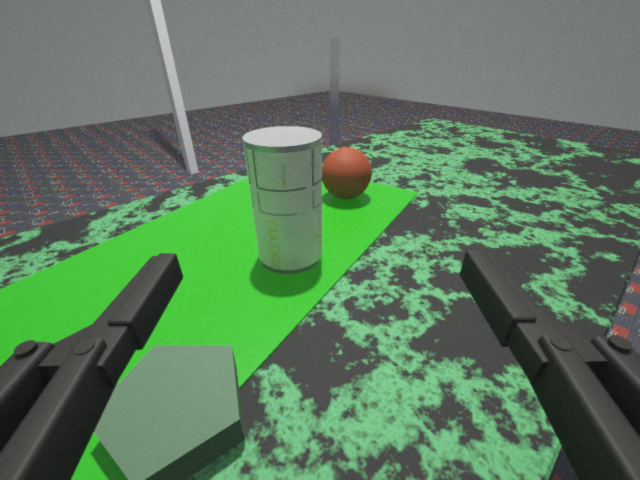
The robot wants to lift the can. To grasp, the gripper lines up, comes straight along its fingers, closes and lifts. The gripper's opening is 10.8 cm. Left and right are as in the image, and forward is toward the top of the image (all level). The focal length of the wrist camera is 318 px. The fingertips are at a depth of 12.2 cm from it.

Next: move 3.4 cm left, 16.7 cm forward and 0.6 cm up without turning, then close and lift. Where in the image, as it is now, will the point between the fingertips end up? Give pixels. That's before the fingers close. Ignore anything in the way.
[278, 136]

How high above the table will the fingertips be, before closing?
12.3 cm

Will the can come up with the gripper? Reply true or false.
true

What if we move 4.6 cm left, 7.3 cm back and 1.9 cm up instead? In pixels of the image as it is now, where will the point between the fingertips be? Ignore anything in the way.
[32, 442]

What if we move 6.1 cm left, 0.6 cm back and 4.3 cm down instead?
[184, 350]

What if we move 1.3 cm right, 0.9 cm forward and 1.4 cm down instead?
[351, 276]

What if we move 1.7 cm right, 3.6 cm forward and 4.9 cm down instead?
[352, 295]
